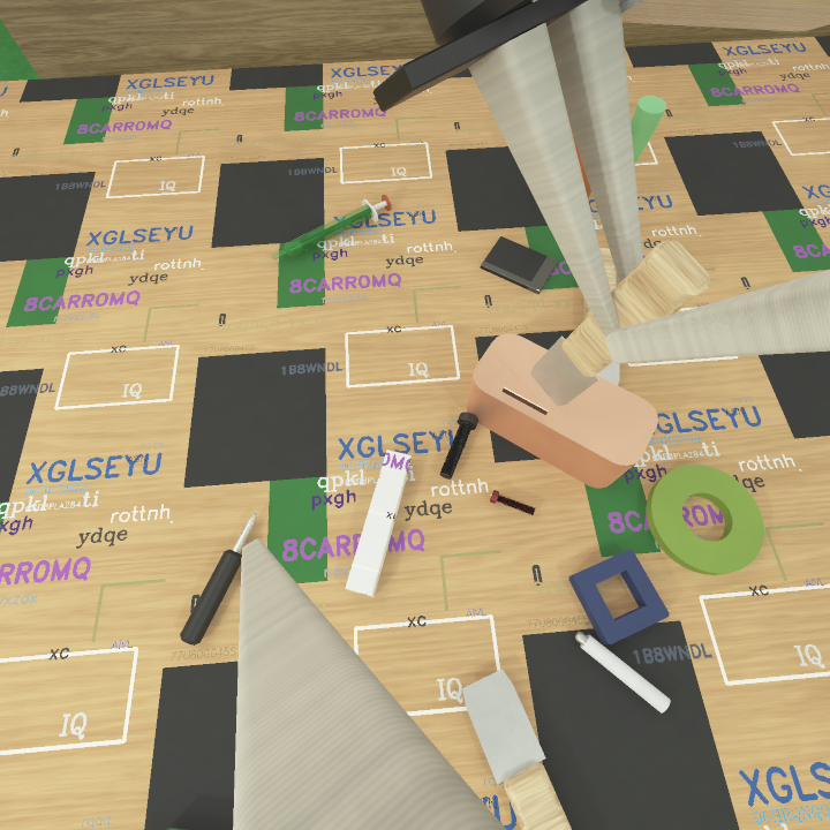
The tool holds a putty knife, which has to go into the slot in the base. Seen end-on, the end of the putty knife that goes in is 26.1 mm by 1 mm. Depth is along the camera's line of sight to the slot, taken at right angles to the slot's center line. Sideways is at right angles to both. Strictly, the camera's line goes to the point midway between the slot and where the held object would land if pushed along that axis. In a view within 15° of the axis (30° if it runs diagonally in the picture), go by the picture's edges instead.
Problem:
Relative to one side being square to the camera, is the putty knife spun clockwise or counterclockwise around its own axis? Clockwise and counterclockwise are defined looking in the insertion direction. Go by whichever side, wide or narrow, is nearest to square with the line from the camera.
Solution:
Clockwise

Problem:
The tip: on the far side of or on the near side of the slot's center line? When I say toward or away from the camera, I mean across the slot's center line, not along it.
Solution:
Far side

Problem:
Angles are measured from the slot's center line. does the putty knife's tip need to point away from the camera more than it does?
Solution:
no

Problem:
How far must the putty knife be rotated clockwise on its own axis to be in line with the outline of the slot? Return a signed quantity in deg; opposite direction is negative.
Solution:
-19

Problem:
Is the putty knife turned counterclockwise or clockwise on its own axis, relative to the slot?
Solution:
Clockwise

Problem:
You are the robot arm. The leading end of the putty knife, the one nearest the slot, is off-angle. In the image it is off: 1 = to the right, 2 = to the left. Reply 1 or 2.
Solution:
2

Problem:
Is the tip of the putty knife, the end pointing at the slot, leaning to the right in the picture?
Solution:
No
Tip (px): x=544, y=390
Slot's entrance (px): x=524, y=400
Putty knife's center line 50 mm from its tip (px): x=588, y=350
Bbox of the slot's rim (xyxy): [501, 387, 547, 414]
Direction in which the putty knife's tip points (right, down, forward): [-0.15, 0.30, 0.94]
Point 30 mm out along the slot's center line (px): x=536, y=374
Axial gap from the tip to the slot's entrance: 12.6 mm
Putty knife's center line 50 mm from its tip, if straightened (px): x=570, y=338
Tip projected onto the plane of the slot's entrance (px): x=539, y=400
